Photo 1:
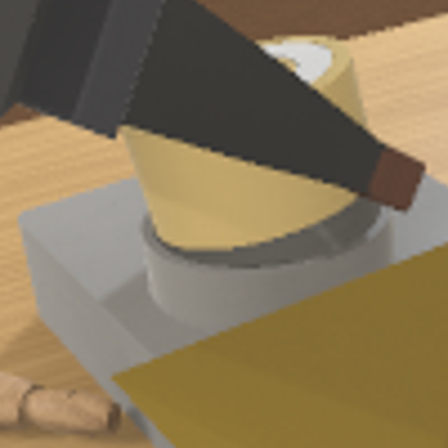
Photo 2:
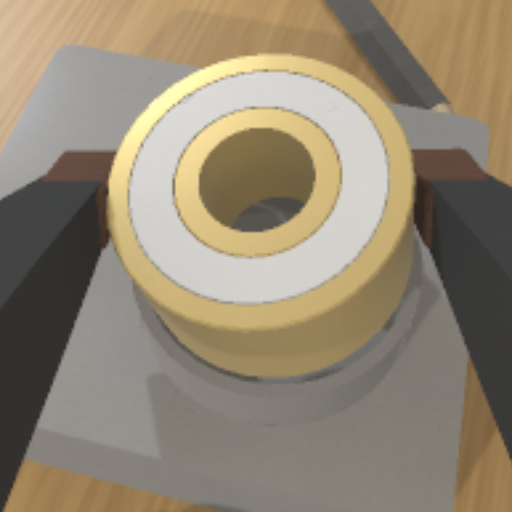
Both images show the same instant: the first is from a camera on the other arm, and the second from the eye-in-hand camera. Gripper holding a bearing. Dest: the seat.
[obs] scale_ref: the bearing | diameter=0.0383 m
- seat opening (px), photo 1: (266, 212)
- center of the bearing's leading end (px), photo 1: (264, 193)
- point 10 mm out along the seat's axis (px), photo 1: (260, 156)
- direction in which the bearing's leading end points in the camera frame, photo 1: [0.28, 0.78, 0.56]
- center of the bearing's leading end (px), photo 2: (276, 242)
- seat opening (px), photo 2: (276, 254)
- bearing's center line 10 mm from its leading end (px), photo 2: (266, 210)
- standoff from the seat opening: 3.4 mm
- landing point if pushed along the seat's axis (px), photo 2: (276, 254)
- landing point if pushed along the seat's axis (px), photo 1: (266, 212)
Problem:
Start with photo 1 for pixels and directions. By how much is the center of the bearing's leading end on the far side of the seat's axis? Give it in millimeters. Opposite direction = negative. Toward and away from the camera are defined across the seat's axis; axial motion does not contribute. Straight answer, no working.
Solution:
0.0
